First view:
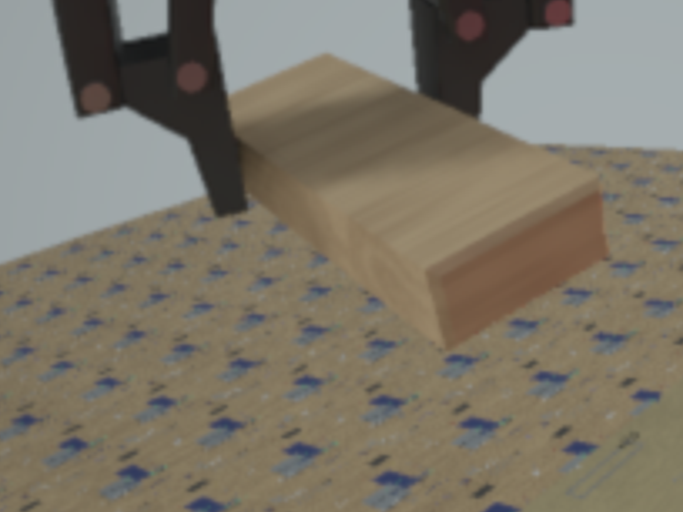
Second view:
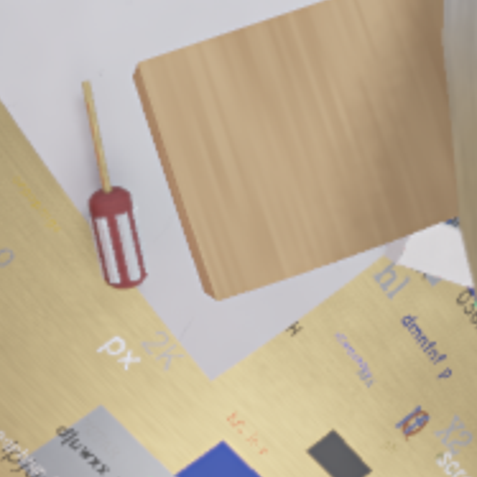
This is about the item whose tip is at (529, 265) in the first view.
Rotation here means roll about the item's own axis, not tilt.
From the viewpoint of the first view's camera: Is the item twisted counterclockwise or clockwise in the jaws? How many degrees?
7° counterclockwise

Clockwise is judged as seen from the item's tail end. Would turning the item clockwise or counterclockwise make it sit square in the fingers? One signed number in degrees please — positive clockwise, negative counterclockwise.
-7

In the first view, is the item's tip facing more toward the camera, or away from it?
toward

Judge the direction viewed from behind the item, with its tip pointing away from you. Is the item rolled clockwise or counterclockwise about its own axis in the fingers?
clockwise
